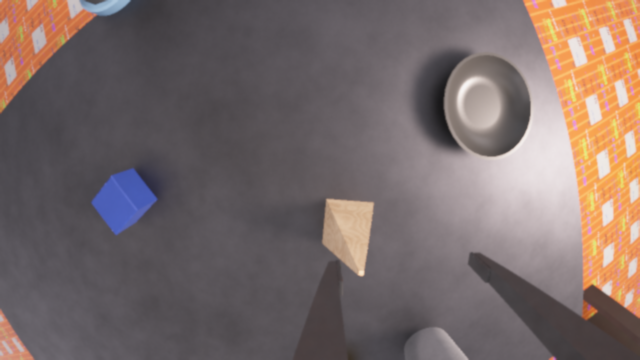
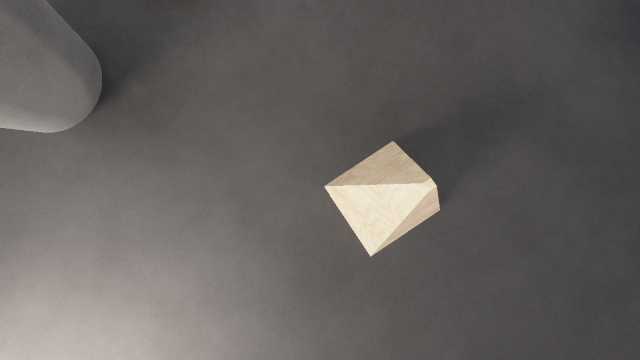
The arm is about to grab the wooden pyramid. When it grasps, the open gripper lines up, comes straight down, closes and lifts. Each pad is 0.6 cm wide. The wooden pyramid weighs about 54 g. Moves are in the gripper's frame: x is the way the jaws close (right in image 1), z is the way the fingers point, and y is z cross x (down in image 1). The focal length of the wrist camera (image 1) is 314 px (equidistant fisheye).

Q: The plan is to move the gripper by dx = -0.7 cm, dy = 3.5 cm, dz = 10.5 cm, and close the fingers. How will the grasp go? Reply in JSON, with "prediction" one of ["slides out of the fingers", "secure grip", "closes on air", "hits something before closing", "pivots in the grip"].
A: {"prediction": "closes on air"}

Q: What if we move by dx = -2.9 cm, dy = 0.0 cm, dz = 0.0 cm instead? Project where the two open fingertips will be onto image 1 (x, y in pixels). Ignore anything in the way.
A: (269, 266) and (407, 263)

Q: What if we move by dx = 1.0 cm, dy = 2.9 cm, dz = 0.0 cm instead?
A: (361, 321) and (475, 309)

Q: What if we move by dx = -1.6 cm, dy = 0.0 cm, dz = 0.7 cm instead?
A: (301, 259) and (430, 254)

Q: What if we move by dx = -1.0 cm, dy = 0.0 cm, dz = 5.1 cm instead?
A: (315, 224) and (414, 222)
